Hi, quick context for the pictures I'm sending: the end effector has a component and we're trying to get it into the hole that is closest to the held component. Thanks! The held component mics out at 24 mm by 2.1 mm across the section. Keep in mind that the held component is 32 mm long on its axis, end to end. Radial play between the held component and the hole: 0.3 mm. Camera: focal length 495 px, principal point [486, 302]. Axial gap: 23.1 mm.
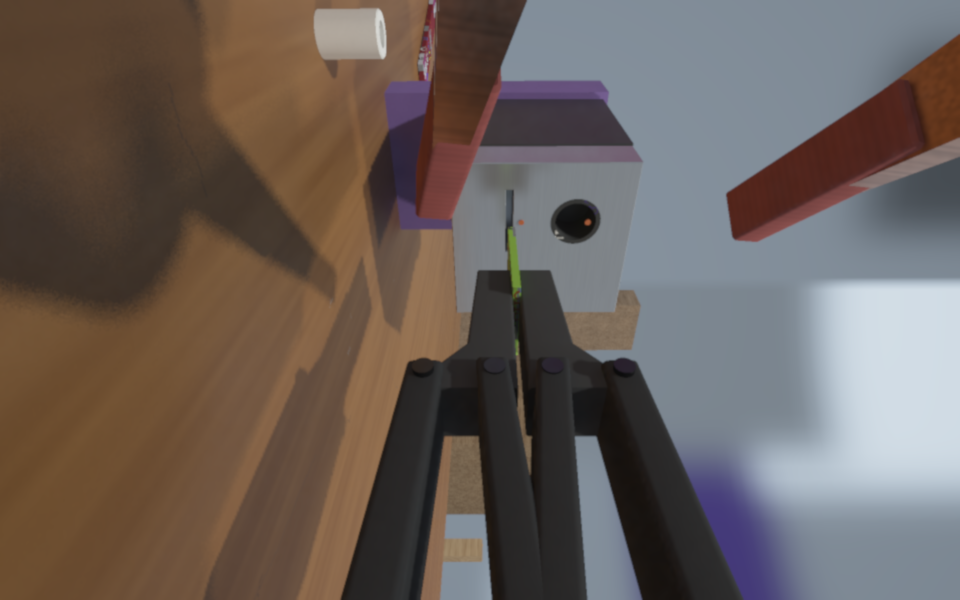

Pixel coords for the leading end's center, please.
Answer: [510, 259]
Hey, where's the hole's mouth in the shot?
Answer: [509, 222]
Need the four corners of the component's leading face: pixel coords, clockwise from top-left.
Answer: [508, 226], [515, 226], [512, 289], [506, 289]
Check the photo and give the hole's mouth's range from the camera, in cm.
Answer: 18.0 cm
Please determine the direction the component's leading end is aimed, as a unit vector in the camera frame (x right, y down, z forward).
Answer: [0.00, -0.60, 0.80]
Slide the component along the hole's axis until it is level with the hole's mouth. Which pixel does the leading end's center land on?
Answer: [507, 225]
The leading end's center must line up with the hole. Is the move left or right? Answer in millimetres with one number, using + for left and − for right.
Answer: -0.5
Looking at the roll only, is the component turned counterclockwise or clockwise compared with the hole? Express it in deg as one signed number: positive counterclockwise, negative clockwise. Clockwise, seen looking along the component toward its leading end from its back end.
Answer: 0
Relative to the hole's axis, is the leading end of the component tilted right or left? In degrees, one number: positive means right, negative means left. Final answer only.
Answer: 0
